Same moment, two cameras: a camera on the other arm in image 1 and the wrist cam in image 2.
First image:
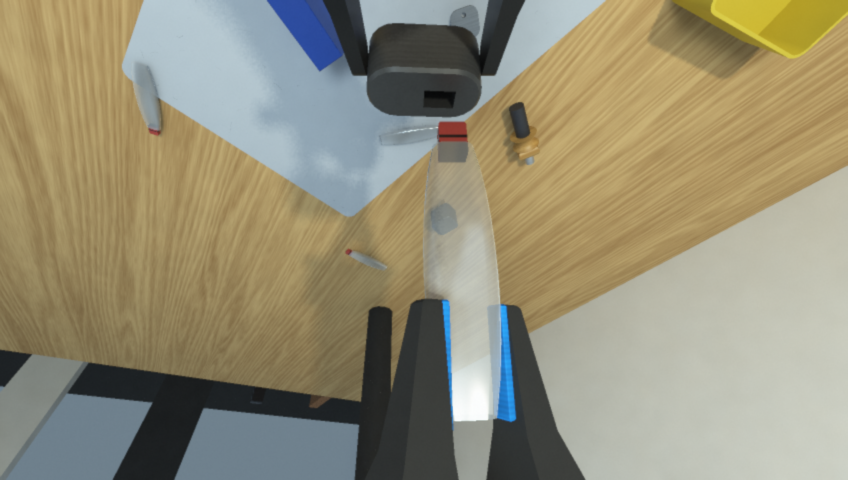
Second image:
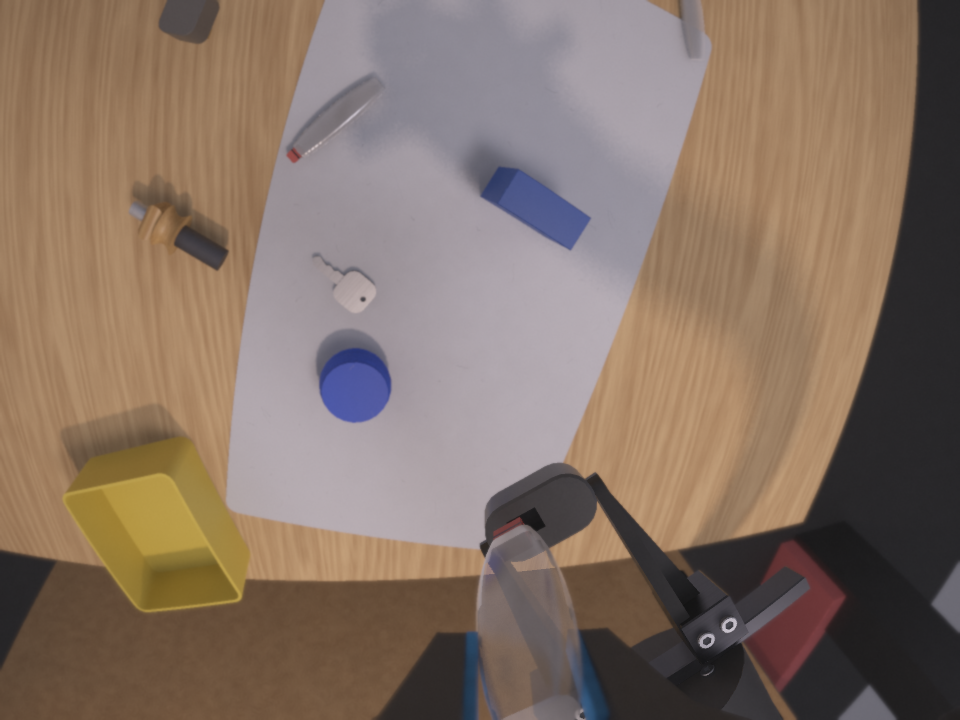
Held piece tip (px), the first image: (451, 127)
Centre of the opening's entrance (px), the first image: (439, 99)
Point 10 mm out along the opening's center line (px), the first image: (439, 129)
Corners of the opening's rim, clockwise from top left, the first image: (424, 90), (456, 91), (452, 108), (423, 107)
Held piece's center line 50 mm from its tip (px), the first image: (462, 304)
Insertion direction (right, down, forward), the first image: [0.00, -0.95, 0.31]
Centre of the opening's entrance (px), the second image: (526, 524)
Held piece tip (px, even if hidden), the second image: (511, 531)
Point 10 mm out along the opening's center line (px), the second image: (529, 536)
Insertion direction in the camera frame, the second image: [0.00, 0.00, 1.00]
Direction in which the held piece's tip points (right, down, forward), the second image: [0.01, -0.02, 1.00]
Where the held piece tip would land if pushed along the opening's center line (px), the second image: (509, 523)
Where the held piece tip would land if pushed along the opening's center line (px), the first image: (450, 106)
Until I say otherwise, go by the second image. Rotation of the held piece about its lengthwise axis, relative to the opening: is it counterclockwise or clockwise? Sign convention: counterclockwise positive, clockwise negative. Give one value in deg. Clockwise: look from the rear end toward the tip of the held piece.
+1
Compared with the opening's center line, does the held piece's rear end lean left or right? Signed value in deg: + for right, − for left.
-1
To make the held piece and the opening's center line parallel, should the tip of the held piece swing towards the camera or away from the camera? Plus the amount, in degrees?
Away, 1°
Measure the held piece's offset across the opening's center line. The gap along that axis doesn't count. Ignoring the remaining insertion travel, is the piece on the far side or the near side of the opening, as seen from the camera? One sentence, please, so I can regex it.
It is on the near side.
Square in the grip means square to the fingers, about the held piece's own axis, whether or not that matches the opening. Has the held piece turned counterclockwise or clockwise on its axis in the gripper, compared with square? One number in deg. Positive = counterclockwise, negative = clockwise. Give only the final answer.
+31
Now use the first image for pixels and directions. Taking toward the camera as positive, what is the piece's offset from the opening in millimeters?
-3 mm
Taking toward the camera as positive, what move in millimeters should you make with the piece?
3 mm
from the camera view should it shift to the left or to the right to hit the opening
to the left
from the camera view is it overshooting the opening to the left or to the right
to the right
